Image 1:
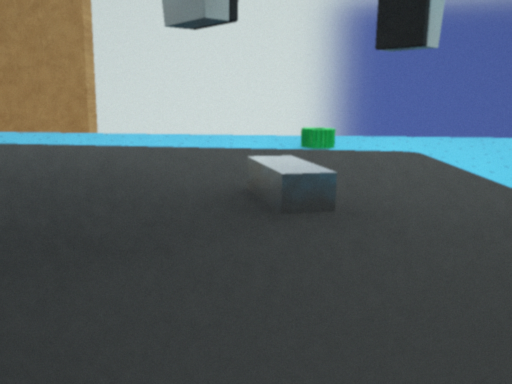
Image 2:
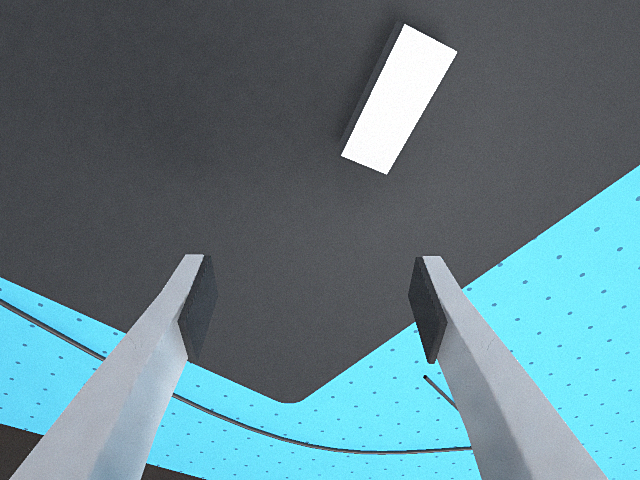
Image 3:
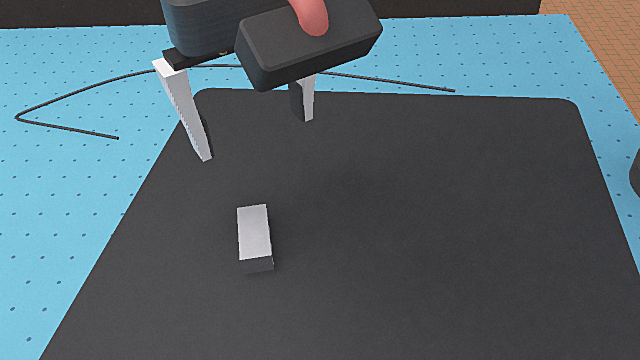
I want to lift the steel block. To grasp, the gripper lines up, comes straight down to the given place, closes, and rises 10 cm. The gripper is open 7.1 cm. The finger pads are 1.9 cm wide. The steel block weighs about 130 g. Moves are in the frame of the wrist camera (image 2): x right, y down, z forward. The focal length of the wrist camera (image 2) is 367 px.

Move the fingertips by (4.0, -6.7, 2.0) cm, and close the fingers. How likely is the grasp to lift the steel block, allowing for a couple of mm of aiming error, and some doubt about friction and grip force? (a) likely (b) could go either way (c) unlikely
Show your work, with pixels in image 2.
Open fingertips: (324, 109) and (494, 111)
Their height above the table: 0.5 cm
Way in: clear.
The fingers overlap it by 1.1 cm from their tips.
Width at the pads: 2.3 cm
Once gripped, the pads press on it head-on.
Weight: about 130 g
Center of mass: (391, 102), 0.4 cm horizontally from the middle of where it's gripped
The pads can hold that.
Answer: a

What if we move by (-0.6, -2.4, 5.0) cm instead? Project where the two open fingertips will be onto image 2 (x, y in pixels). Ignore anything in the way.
(232, 217) and (374, 218)

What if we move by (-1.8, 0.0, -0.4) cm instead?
(159, 276) and (362, 277)

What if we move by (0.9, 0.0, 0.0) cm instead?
(239, 275) and (435, 276)
